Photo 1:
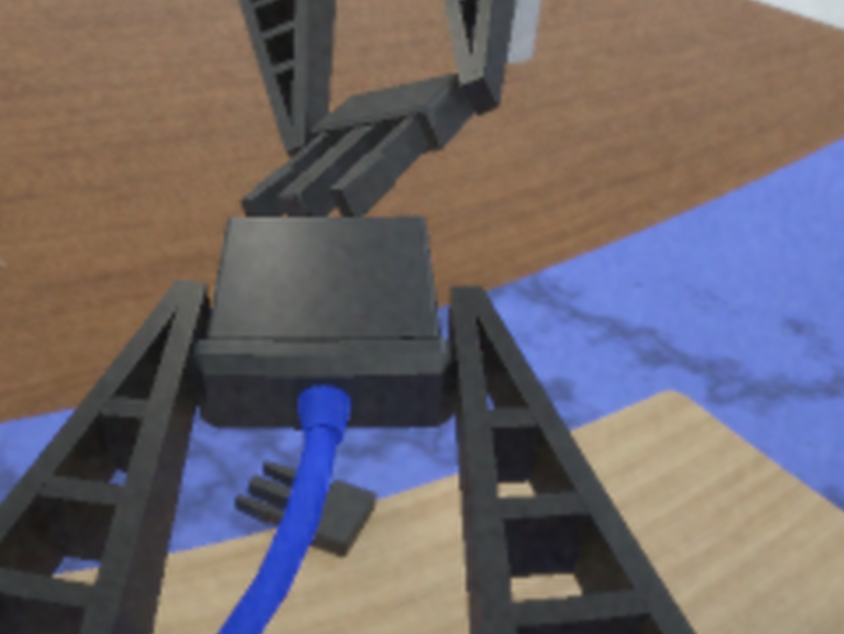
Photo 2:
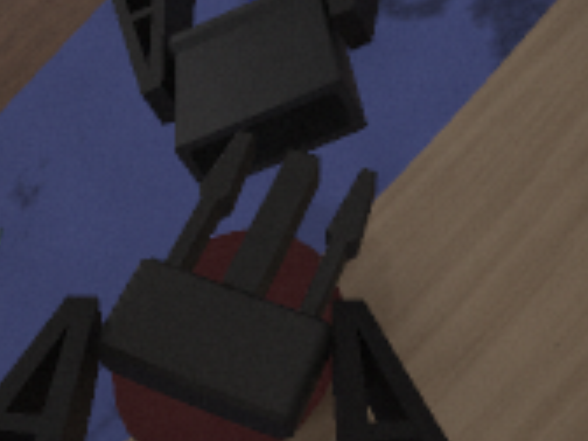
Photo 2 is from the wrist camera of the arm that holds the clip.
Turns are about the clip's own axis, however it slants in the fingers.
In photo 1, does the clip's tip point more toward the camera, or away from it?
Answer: Toward
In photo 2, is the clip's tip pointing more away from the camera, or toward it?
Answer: Away
